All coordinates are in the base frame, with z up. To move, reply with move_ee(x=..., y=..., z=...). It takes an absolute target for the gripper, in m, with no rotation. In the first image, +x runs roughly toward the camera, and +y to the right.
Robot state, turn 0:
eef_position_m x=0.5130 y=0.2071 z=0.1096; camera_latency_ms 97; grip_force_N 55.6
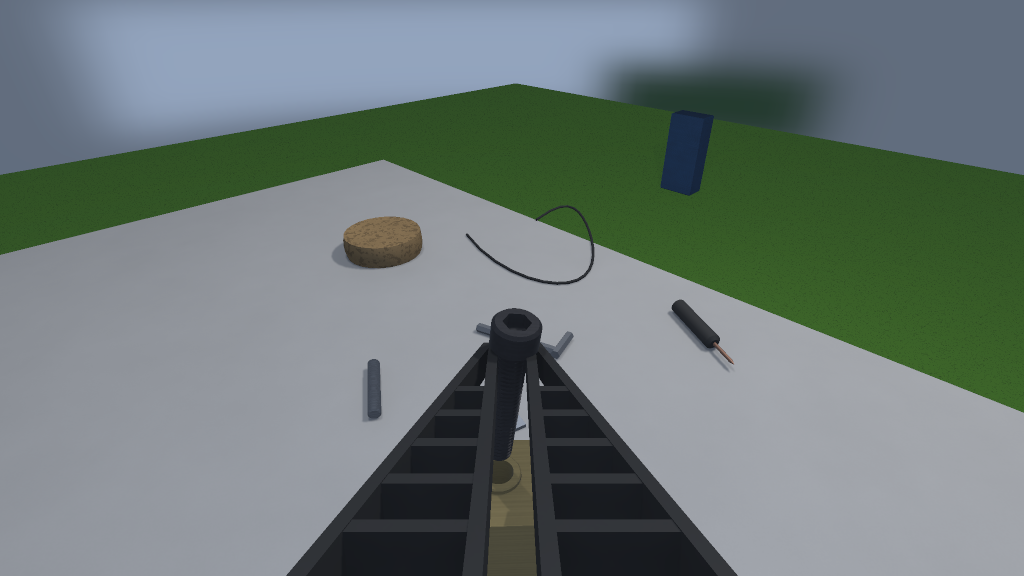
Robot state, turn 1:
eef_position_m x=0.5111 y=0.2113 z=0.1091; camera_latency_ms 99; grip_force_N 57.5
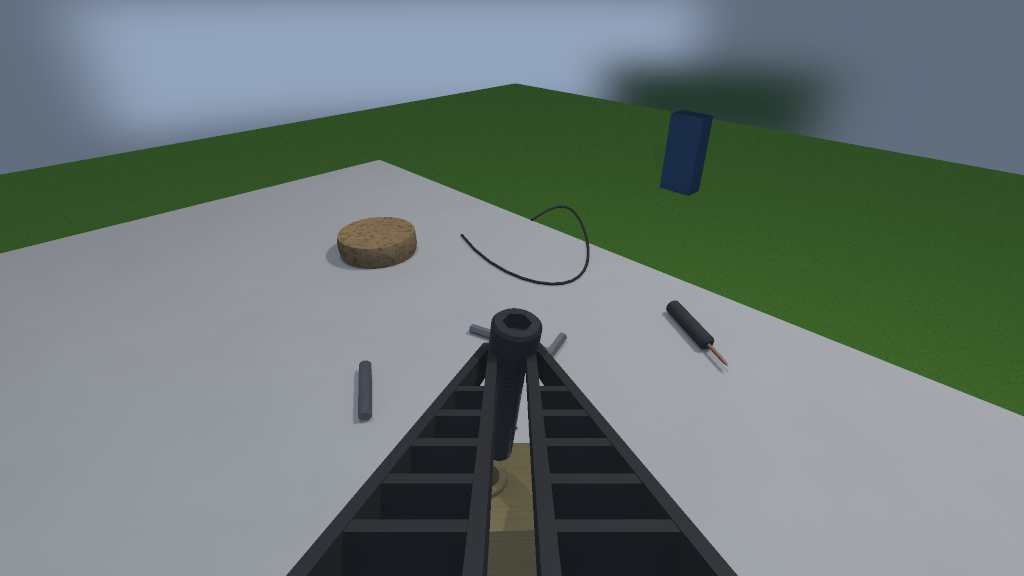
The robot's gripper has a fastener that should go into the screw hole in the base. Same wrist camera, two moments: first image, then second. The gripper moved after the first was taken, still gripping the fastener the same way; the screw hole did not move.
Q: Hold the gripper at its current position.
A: move_ee(x=0.5111, y=0.2113, z=0.1091)

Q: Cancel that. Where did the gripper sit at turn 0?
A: x=0.5130 y=0.2071 z=0.1096
